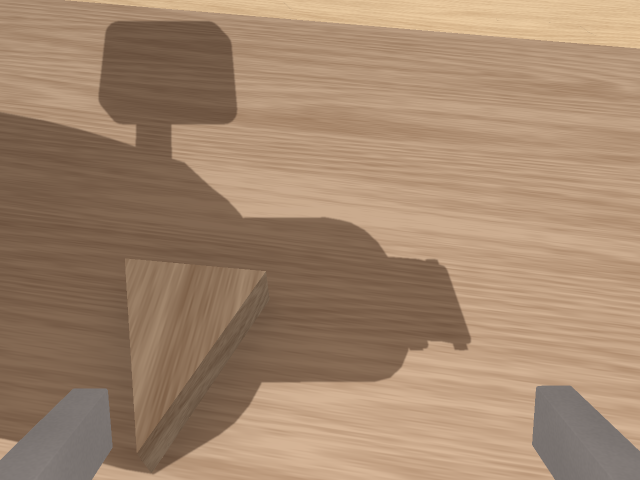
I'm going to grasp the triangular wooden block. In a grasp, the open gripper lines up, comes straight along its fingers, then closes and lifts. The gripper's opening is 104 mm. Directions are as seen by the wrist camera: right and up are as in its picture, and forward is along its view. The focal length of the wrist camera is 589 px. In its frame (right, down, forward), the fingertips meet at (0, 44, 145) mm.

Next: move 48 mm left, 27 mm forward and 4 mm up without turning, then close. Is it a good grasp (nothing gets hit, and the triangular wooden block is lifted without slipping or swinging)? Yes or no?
No

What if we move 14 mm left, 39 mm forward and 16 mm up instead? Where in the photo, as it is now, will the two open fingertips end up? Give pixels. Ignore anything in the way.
(109, 329) and (442, 327)
